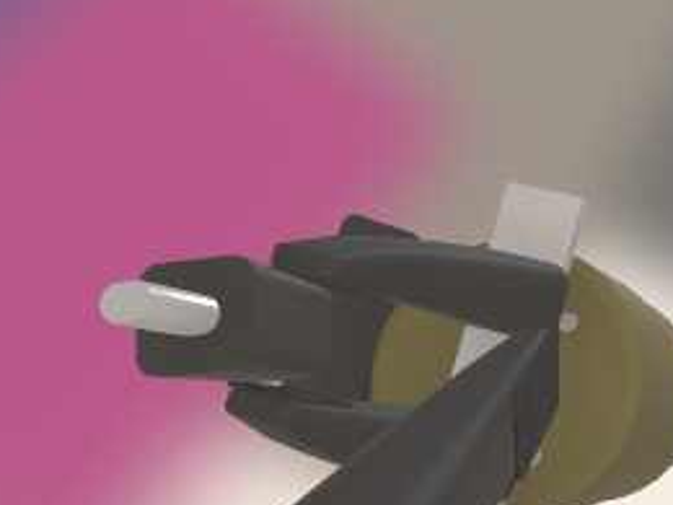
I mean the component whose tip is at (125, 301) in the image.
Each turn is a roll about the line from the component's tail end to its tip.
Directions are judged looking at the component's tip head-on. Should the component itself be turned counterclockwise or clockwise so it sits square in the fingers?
Clockwise

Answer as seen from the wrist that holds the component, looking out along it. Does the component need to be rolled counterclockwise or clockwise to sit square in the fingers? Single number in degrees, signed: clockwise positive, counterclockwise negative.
-19
